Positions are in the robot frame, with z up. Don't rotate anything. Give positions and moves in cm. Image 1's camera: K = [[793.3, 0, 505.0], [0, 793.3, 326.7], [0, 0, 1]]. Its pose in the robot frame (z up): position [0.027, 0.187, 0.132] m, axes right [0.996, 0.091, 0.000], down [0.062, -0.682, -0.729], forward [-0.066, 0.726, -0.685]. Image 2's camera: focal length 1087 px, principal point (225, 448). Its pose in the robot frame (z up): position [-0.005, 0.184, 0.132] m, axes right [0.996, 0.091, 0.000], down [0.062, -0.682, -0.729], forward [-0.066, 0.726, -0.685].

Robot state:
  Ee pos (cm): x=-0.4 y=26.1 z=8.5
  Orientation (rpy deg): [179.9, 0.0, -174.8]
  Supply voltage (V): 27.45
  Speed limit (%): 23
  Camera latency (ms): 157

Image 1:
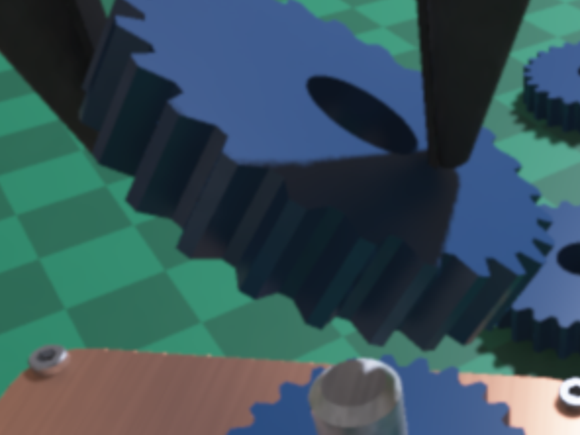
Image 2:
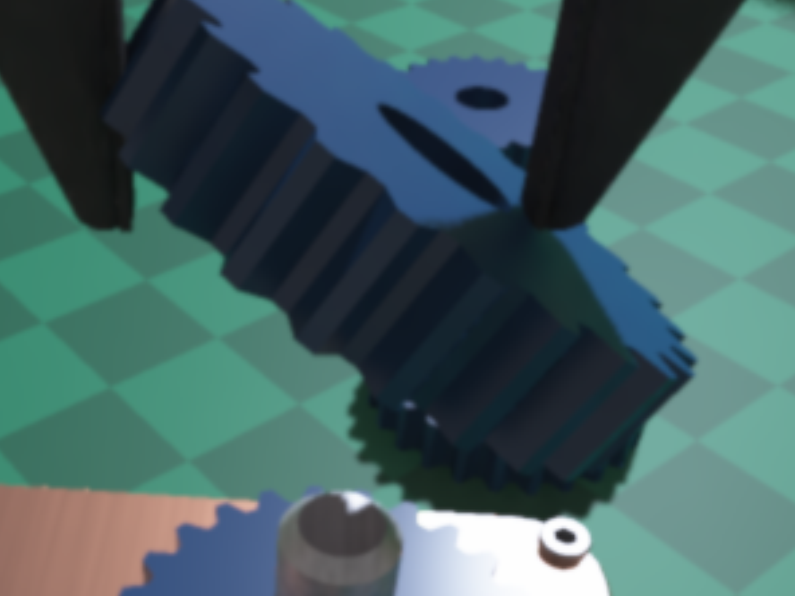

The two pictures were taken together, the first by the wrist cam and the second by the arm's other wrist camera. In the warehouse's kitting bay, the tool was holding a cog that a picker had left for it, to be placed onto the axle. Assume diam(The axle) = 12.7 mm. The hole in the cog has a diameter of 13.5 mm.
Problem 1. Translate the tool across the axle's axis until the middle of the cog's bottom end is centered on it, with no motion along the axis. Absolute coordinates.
x=-0.4 y=25.9 z=8.5
